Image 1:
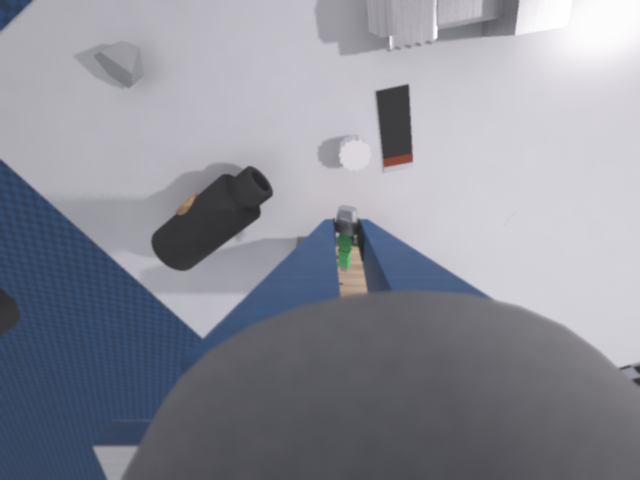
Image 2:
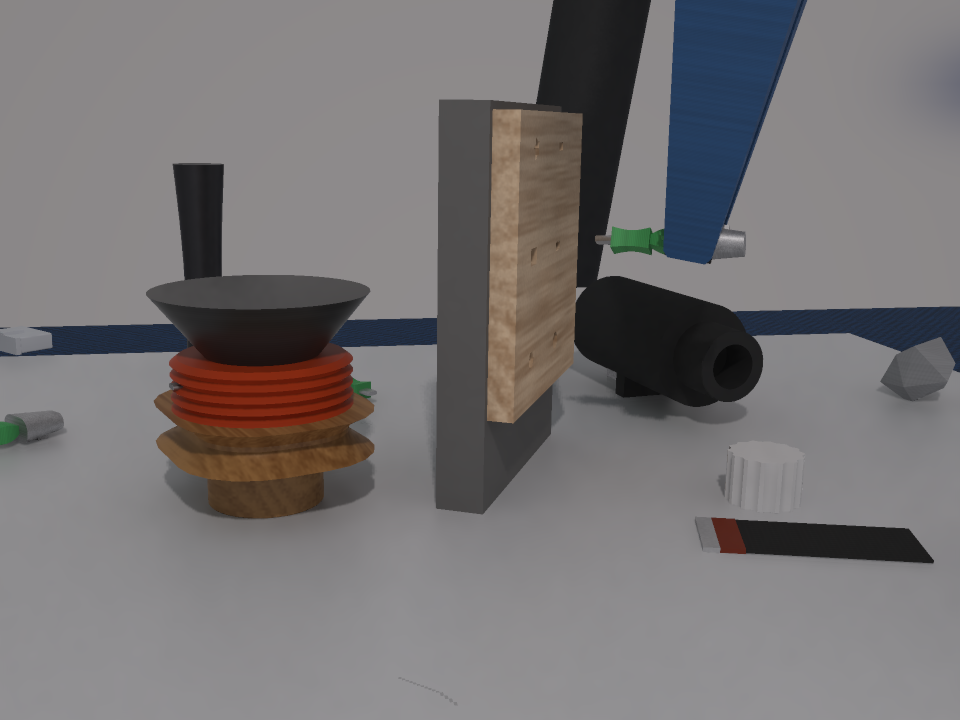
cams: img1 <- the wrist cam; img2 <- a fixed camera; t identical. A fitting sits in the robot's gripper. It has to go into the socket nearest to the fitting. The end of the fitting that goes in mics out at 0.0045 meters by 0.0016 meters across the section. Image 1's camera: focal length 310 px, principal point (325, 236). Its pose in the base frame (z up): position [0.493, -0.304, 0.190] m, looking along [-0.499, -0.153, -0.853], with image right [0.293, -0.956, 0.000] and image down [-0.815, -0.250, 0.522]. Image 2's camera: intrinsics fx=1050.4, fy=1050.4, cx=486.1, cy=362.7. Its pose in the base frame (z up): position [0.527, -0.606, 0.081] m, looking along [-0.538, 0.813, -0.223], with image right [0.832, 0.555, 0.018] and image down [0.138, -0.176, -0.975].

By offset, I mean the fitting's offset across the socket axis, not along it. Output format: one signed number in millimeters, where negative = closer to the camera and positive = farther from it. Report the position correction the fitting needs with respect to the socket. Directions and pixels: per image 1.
2.3
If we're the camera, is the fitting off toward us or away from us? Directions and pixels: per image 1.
toward us
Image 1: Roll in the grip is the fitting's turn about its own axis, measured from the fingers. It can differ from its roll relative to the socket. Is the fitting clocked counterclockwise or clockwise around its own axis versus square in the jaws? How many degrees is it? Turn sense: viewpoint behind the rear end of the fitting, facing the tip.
Can't tell exactly from this view: somewhere between 33° clockwise and 2° clockwise. I'd look again from closer, or from another side.
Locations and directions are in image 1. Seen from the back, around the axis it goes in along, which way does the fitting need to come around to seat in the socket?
Counterclockwise
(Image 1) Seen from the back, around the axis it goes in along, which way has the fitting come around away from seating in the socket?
Clockwise
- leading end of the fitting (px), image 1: (343, 271)
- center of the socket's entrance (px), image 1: (338, 283)
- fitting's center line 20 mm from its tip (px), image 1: (345, 241)
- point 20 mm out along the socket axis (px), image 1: (339, 256)
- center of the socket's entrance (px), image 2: (558, 245)
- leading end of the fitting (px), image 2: (596, 239)
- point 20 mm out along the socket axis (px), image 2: (628, 249)
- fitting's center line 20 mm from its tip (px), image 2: (668, 242)
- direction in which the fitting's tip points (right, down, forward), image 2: [-0.95, -0.06, 0.30]
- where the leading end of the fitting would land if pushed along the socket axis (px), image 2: (556, 237)
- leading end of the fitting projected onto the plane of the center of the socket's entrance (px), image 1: (343, 286)
